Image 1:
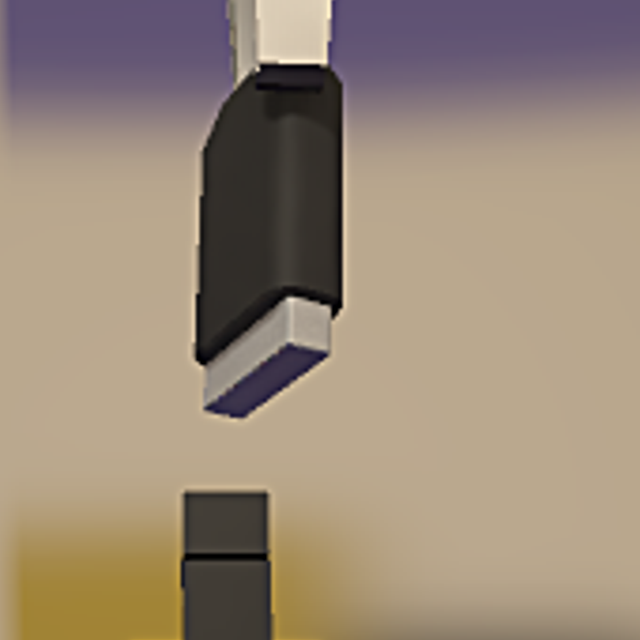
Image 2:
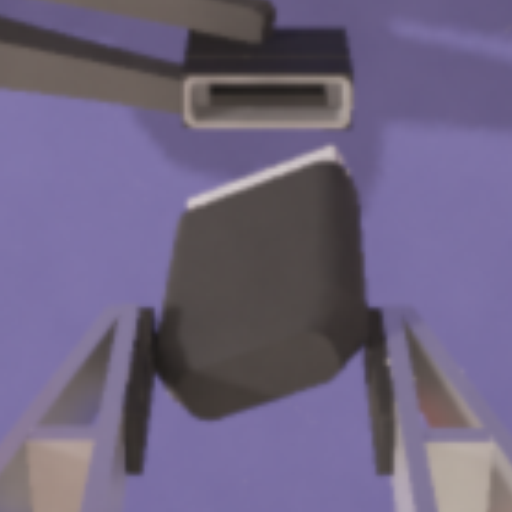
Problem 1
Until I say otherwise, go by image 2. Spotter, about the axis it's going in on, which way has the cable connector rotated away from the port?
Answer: Counterclockwise

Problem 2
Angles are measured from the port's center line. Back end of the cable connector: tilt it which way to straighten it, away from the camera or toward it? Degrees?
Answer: Toward the camera, 3°

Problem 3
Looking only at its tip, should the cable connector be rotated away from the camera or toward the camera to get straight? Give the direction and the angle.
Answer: Away from the camera, 3°

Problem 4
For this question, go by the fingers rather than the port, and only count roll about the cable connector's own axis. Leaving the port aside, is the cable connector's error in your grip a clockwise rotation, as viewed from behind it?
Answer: No

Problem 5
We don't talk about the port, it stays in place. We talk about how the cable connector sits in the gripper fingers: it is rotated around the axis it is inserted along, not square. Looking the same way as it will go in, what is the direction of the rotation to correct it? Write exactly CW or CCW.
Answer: CW

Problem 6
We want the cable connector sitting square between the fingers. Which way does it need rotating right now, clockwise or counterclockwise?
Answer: It needs rotating clockwise, by 24°.

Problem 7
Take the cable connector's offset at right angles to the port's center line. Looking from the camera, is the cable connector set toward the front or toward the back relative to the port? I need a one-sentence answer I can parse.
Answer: It is set toward the back.

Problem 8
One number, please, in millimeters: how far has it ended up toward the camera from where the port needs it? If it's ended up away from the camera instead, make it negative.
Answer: -6 mm

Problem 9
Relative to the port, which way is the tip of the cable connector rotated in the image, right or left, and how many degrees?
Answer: Right, 2 degrees

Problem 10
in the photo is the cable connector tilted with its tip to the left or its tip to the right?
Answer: right
